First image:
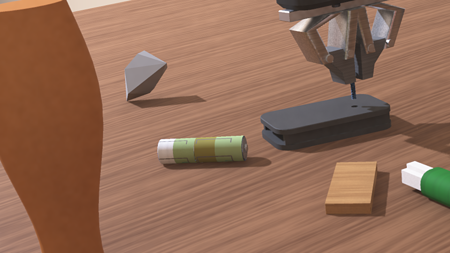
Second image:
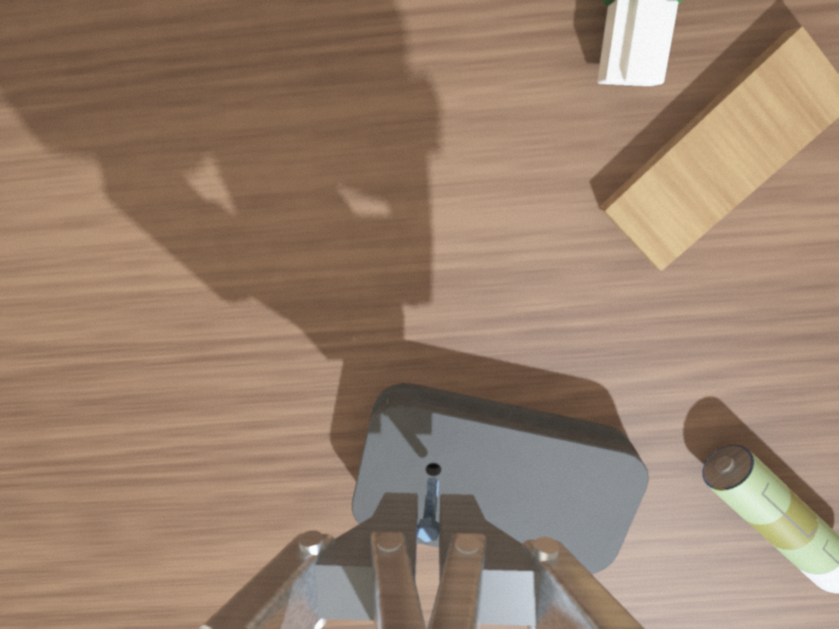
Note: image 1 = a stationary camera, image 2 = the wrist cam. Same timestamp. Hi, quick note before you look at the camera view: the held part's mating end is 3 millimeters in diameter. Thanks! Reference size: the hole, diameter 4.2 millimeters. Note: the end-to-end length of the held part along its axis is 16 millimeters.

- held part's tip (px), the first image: (354, 98)
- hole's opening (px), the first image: (354, 106)
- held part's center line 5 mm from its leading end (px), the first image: (353, 90)
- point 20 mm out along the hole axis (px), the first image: (352, 74)
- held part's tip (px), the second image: (432, 481)
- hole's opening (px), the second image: (433, 469)
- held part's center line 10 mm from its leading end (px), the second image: (429, 512)
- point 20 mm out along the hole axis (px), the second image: (433, 523)
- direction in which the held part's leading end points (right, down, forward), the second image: [0.09, -0.44, 0.89]
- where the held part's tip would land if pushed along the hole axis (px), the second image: (433, 470)
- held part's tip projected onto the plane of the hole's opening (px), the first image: (354, 106)

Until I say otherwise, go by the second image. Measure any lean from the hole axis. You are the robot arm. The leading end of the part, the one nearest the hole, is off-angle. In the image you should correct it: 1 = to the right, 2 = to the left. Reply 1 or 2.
2

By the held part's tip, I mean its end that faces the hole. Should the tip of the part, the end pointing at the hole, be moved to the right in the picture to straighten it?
No

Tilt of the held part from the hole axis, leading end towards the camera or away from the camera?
towards

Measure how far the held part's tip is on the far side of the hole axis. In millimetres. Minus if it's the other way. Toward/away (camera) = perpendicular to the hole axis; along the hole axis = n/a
0.2

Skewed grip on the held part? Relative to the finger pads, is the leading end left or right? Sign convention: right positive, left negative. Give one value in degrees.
4

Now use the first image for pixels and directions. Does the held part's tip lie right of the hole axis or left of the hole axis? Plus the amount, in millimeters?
0.0 mm
